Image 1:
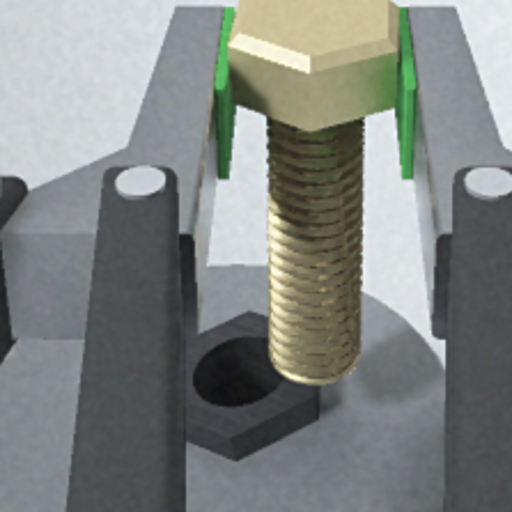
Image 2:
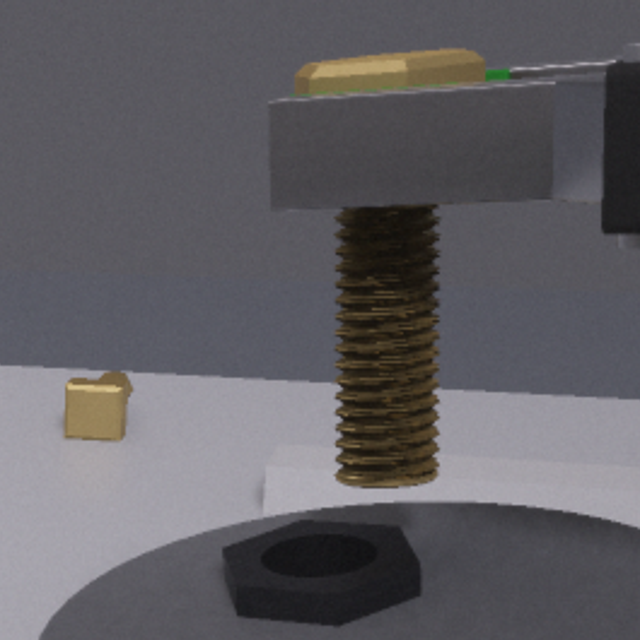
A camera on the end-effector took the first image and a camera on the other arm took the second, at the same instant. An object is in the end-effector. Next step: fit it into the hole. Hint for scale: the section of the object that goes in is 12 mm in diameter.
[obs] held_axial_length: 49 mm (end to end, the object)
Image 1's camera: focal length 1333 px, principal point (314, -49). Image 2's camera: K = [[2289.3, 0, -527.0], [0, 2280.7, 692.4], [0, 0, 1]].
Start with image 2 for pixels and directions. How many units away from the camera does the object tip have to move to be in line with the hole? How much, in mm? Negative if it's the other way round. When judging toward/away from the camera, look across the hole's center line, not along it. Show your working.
Image 2: tip at (386, 478), hole at (318, 555)
Image 1: tip at (315, 354), hole at (240, 370)
Let g be the gap along the axis, d the offset away from image 2's camera, and s the offset to the right in image 2
s ≈ 8.0 mm
In image 2 it looks 8.7 mm out along the axis: 0.92 g + 0.39 d - 0.01 s = 8.7
In image 1 it looks 9.8 mm across the axis (right is positive): 1.0 d + 0.08 s = 9.8
Solving: g = 5.7 mm, d = 9.2 mm
So: -9.2
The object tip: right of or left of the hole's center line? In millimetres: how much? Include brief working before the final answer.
Tip at (386, 478), hole at (318, 555)
Gap along the axis ≈ 5.6 mm
Pushed straight in, it lands at (388, 521)
Its miss has a component of 71.4 px right
Scale that way ≈ 8.91 px/mm
Offset = 71.4 / 8.91 = 8.0 mm
So: 8.0 mm right
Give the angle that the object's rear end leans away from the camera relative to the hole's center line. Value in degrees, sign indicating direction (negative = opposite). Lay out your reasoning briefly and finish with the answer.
If it were straight, the object would be seen about 69° from end-on
It's seen about 78° from end-on
Its rear end leans 78 - 69 = 9° away from the camera, so its tip points towards the camera
So: 9
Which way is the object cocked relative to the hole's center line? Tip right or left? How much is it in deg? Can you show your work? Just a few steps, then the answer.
Tip at (386, 478)
30 mm back along its center line: (387, 227)
If it were straight, that would be at (376, 237)
The difference has a component of 11.6 px right
At about 9.32 px/mm, that's 11.6 / 9.32 = 1.2 mm
Its rear end leans asin(1.2 / 30) = 2° that way, so its tip points left
So: 2° left
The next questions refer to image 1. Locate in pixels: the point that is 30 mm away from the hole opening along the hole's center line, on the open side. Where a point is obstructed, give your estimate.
(194, 189)
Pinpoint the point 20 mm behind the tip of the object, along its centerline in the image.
(315, 227)
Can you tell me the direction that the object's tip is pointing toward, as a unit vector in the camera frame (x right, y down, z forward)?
[0.00, 0.90, 0.43]
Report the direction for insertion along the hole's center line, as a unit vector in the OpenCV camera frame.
[0.17, 0.89, 0.43]
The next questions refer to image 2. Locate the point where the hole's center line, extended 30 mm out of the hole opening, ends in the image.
(305, 314)
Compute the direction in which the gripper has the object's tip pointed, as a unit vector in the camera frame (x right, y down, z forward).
[0.11, 0.96, 0.27]
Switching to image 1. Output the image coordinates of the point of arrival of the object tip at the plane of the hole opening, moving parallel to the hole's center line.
(322, 386)
